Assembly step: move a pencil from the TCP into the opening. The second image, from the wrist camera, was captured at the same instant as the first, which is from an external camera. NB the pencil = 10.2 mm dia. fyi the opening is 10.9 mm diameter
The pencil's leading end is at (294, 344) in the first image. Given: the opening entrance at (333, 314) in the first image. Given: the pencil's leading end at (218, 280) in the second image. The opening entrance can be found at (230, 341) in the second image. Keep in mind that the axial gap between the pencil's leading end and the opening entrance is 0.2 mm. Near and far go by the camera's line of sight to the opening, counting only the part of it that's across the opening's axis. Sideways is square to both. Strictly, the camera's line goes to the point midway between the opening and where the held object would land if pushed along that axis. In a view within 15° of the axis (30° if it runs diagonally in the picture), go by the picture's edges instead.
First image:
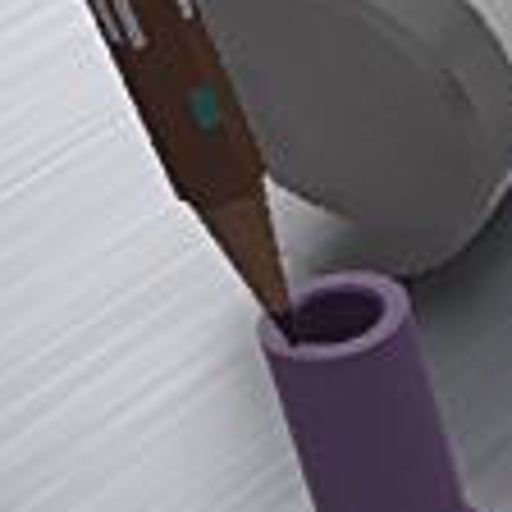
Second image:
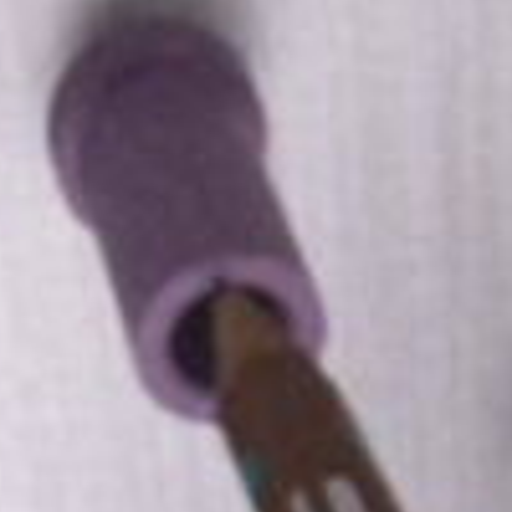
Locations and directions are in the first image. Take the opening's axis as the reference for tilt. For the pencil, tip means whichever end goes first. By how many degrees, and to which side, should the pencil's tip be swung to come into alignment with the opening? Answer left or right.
5 degrees, left
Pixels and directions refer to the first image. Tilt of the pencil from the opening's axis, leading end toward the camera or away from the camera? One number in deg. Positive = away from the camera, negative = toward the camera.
2
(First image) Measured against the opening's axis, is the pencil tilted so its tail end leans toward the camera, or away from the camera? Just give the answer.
toward
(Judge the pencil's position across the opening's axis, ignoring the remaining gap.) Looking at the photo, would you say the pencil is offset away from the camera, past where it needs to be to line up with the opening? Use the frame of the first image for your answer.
No
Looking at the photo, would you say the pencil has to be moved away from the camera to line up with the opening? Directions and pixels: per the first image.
Yes
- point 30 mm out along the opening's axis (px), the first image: (269, 102)
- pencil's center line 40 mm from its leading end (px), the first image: (171, 70)
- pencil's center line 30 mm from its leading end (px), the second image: (289, 432)
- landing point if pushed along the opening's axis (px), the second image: (217, 279)
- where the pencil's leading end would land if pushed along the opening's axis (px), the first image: (294, 345)
